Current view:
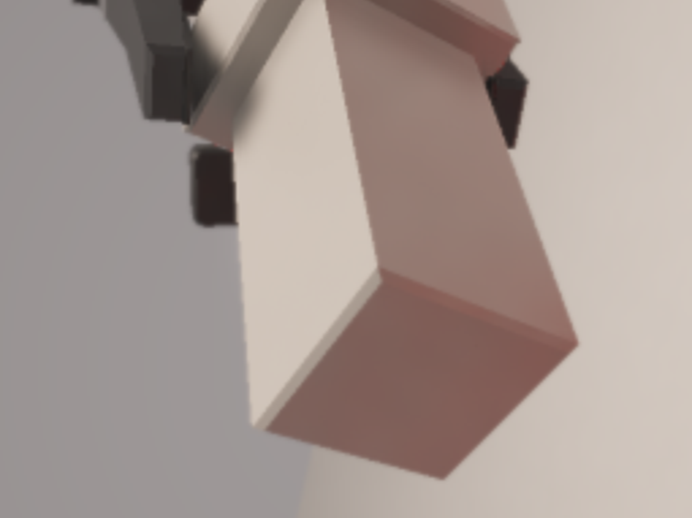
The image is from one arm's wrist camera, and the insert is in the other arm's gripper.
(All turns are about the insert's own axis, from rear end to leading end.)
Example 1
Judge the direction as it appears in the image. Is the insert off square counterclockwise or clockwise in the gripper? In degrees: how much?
clockwise, 22 degrees
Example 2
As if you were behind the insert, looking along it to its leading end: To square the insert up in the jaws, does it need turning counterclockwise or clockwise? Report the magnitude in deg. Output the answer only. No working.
clockwise, 22 degrees
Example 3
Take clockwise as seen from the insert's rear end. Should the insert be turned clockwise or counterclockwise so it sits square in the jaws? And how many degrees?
clockwise, 22 degrees
